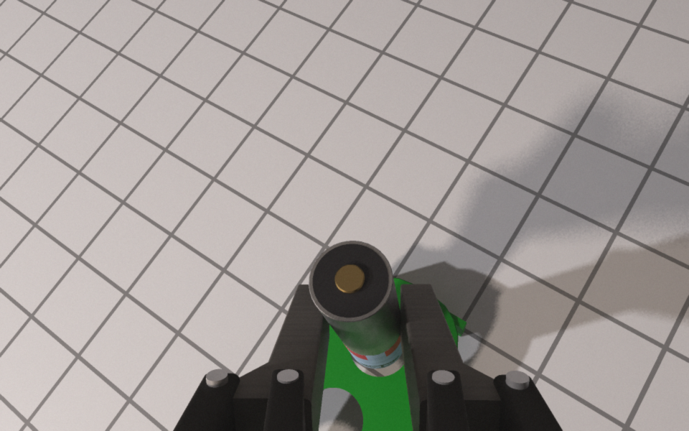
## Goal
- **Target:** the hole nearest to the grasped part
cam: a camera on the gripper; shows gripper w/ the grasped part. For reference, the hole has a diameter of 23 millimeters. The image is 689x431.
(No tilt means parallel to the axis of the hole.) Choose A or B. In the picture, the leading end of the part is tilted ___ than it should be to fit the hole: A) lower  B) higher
A

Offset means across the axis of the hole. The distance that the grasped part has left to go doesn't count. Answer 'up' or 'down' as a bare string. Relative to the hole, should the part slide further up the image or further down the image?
down

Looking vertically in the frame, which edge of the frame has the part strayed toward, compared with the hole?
The top edge
